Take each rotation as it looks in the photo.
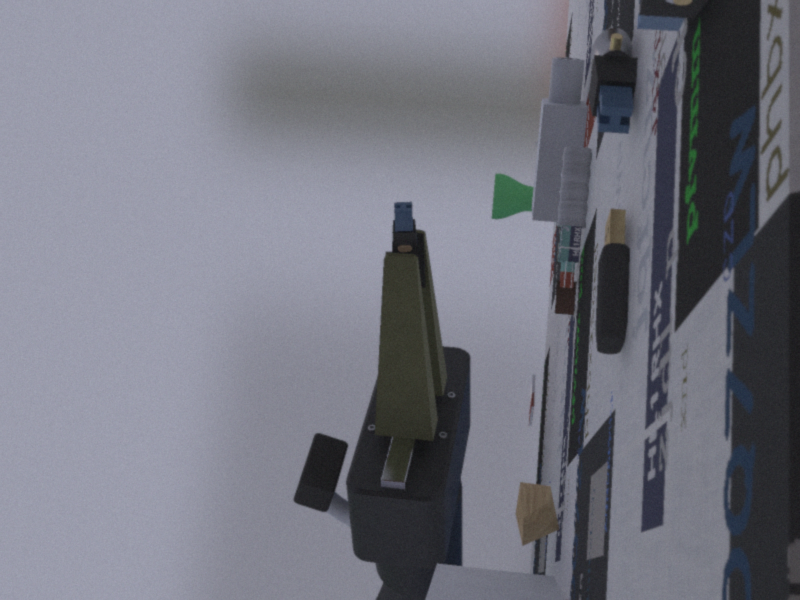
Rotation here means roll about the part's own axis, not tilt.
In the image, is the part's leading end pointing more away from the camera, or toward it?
Toward

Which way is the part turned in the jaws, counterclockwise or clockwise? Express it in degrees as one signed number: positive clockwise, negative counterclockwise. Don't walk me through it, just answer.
-11

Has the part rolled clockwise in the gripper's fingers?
No
